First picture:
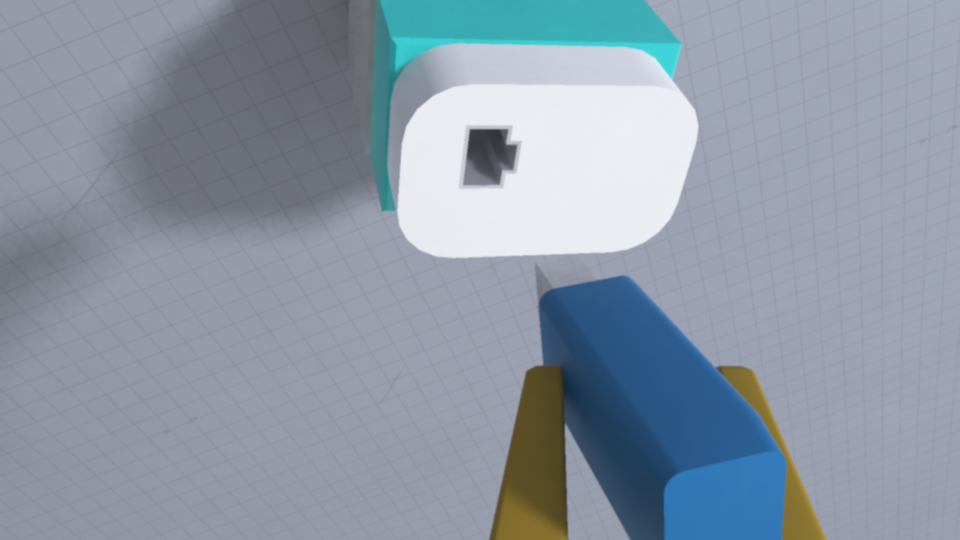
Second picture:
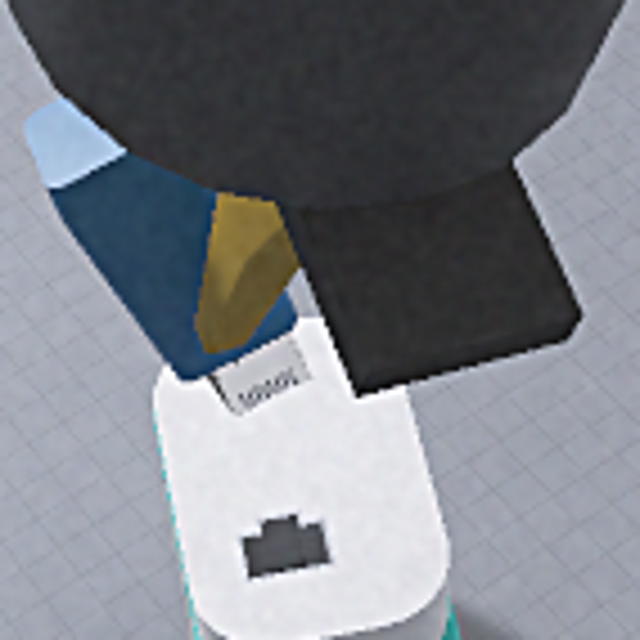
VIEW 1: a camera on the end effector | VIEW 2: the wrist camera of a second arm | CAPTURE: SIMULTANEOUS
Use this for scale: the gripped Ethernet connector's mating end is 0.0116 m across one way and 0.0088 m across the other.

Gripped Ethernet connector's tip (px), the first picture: (557, 290)
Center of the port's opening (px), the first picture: (485, 157)
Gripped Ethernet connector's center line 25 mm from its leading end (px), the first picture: (613, 369)
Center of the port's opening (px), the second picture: (285, 550)
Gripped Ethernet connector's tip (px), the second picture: (265, 379)
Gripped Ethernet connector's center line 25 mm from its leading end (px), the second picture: (197, 276)
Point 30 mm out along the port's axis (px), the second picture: (271, 436)
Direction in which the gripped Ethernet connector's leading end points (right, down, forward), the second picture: [0.26, 0.37, 0.89]
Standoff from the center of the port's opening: 38.1 mm
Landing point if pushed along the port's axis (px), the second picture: (284, 529)
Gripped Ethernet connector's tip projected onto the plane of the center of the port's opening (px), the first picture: (503, 160)
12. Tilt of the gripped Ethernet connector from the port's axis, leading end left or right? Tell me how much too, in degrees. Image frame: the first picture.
Left, 7°
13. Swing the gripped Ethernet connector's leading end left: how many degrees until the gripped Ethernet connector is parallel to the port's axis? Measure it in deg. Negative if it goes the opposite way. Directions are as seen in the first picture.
-7
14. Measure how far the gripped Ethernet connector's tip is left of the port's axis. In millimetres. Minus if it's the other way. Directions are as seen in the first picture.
-3.0
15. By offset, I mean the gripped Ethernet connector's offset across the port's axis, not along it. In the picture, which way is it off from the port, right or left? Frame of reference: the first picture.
right
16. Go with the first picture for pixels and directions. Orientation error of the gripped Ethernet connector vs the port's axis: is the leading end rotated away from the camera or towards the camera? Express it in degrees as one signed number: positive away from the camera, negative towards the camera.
14
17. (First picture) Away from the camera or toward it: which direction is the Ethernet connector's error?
Away from the camera.
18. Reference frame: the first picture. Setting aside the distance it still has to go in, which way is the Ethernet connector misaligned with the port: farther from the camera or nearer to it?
Farther
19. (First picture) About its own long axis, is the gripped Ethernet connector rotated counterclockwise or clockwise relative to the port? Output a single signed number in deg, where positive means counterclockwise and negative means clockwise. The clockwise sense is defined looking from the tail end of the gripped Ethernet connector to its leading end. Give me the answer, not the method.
9
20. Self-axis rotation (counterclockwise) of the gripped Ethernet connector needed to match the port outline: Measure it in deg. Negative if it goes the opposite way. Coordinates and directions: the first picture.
-9
